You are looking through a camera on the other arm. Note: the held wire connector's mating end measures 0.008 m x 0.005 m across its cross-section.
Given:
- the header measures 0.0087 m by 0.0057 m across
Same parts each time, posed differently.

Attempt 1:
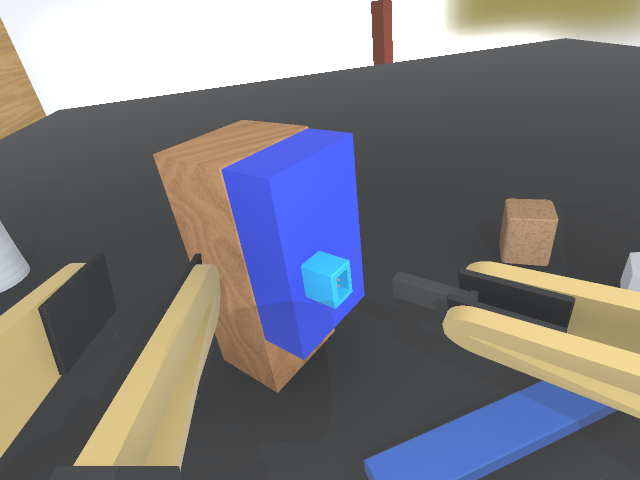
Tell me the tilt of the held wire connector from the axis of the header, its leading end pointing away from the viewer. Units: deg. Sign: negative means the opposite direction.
-1

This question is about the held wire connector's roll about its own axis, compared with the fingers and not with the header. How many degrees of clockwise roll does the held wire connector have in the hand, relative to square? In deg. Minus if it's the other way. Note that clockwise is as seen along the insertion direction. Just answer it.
+22

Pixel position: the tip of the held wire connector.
[395, 283]

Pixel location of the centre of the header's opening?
[343, 284]

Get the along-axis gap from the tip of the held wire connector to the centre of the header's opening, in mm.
6.7 mm

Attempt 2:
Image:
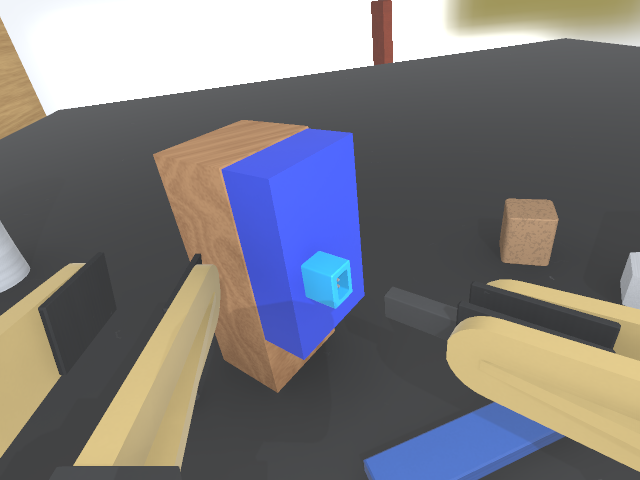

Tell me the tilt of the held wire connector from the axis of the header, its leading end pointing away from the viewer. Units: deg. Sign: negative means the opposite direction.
0

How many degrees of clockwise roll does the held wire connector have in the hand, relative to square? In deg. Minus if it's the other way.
0

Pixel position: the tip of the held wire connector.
[388, 301]

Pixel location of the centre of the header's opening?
[343, 284]

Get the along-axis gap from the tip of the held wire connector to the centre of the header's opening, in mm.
15.7 mm

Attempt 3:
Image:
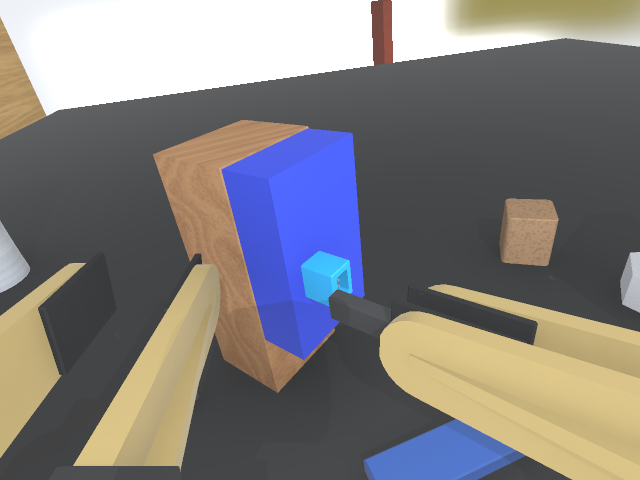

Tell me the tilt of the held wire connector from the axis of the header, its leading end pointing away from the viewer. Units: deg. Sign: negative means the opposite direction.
0

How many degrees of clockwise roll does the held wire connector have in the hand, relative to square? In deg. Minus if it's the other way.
-10

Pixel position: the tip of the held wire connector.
[333, 303]

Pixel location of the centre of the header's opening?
[343, 284]

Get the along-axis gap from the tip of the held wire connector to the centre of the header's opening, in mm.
1.8 mm

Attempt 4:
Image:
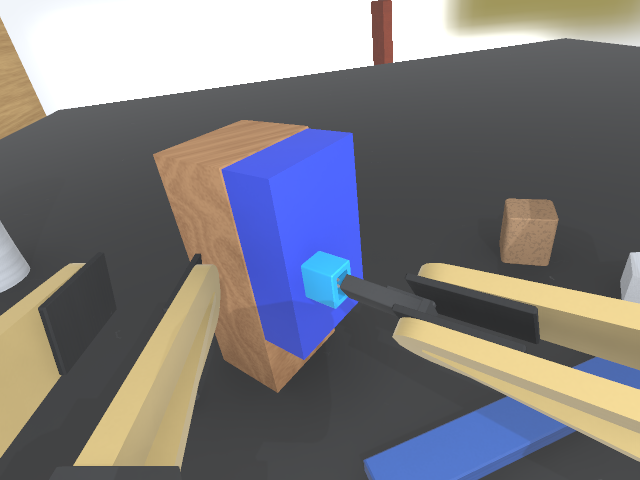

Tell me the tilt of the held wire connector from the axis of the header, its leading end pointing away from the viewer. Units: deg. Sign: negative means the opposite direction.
+2

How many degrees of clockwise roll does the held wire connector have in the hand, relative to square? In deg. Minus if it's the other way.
0

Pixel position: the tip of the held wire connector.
[347, 285]

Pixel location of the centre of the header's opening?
[343, 284]

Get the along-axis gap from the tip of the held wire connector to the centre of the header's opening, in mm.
1.7 mm

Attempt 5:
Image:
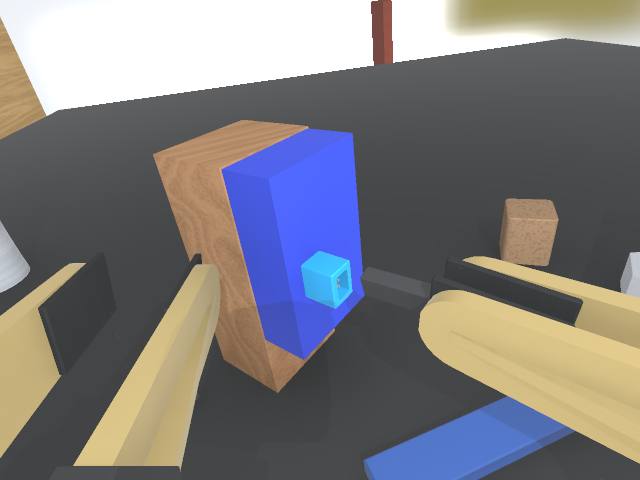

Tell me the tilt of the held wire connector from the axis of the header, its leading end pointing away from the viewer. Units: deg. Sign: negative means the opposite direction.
-2

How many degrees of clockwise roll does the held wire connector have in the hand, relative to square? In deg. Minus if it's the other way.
-13

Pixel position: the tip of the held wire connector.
[365, 280]

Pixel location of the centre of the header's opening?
[343, 284]

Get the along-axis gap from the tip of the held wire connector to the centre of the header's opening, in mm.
7.7 mm

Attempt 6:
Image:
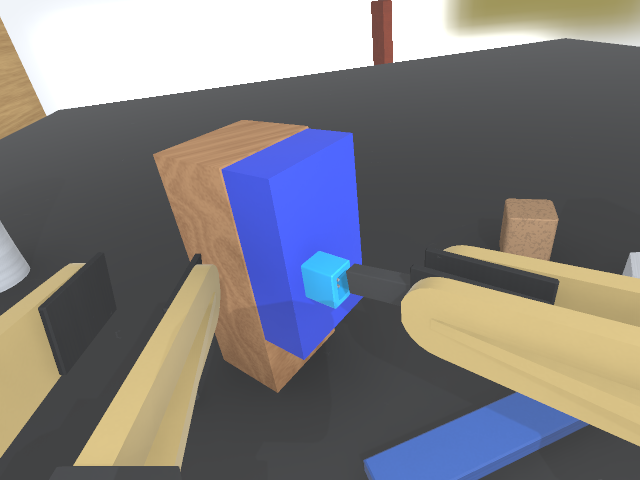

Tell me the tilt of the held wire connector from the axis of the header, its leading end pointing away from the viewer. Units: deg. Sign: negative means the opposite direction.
+3

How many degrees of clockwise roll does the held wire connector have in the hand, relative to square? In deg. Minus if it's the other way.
+2

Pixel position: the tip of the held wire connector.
[351, 278]

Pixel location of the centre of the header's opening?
[343, 284]

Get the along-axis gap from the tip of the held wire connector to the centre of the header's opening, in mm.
3.5 mm

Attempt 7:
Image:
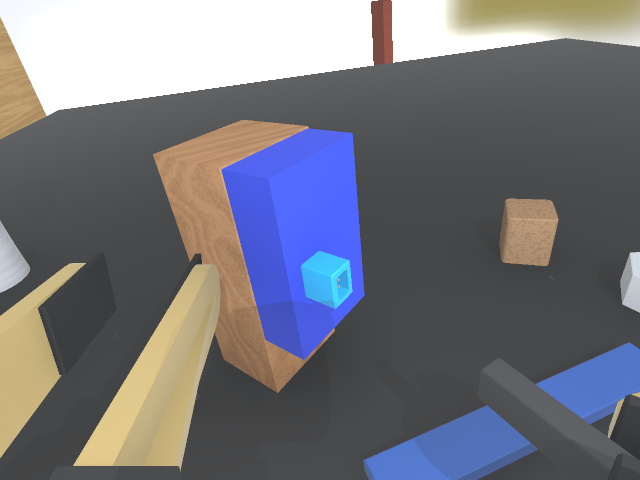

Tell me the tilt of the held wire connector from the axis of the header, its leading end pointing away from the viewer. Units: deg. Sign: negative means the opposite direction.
+15

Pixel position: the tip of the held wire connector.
[487, 376]

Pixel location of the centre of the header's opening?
[343, 284]

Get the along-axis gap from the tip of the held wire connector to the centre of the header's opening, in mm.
48.8 mm

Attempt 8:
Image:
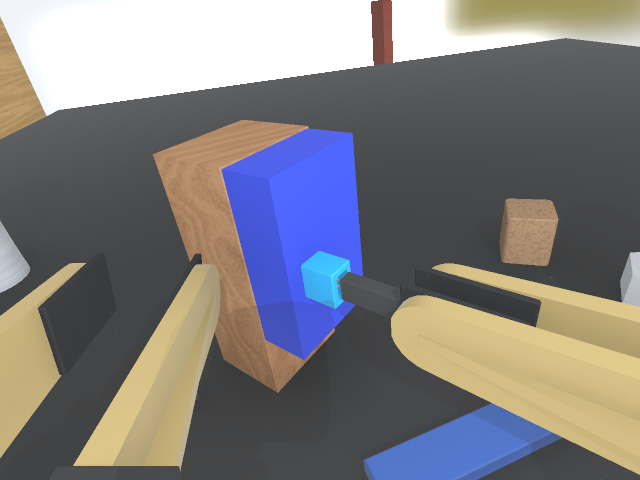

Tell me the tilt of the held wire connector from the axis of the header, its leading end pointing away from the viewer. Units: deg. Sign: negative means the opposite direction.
0

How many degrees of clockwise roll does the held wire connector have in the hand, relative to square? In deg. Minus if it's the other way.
0

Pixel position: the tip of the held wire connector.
[345, 285]

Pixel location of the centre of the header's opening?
[343, 284]

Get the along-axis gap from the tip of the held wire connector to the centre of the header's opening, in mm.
0.8 mm
